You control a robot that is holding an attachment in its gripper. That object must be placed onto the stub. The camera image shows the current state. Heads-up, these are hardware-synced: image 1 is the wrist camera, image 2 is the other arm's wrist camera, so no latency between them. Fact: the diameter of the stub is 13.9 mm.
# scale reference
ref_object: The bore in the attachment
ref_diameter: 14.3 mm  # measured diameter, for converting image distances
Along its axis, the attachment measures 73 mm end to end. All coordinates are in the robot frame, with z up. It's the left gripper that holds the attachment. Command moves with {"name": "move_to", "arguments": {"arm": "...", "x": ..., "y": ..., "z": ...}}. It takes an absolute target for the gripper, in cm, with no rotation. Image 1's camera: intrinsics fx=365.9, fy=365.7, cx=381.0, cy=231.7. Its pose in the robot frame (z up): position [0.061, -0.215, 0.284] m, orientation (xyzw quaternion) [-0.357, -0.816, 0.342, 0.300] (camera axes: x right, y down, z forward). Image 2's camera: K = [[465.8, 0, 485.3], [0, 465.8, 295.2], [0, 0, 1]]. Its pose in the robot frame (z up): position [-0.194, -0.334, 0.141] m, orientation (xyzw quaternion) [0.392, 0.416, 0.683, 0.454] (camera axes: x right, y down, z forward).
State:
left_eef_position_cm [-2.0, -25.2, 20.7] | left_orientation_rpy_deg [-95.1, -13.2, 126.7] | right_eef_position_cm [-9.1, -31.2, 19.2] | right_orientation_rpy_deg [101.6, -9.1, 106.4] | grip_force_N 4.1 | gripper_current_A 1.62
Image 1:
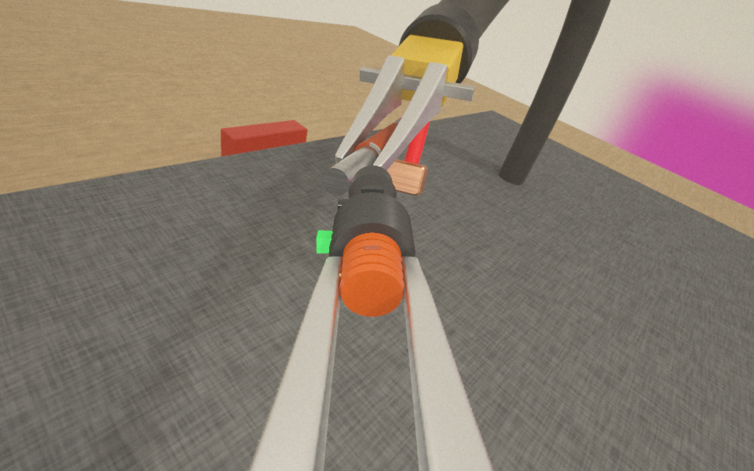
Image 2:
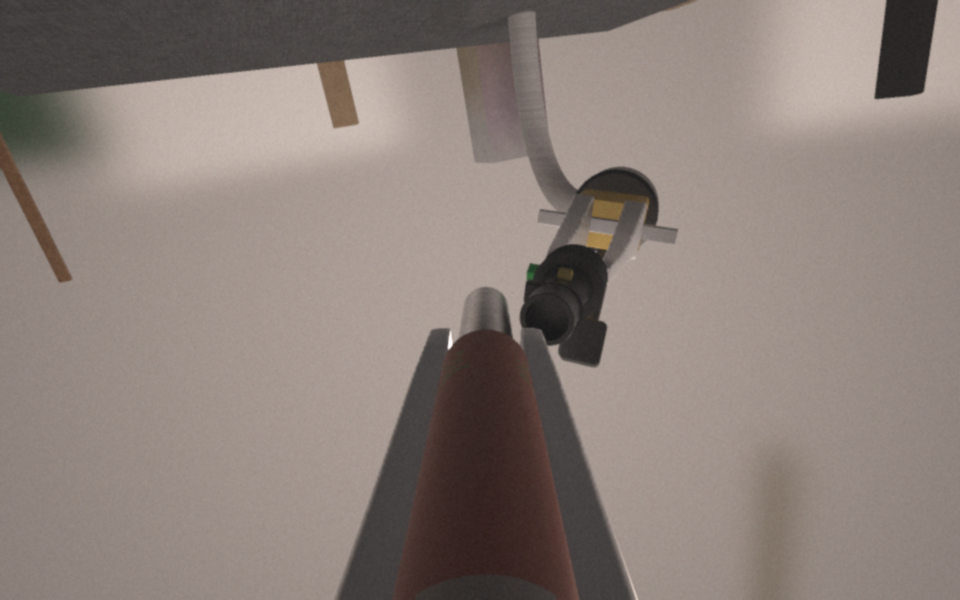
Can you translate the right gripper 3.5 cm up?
{"name": "move_to", "arguments": {"arm": "right", "x": -9.1, "y": -31.2, "z": 22.7}}
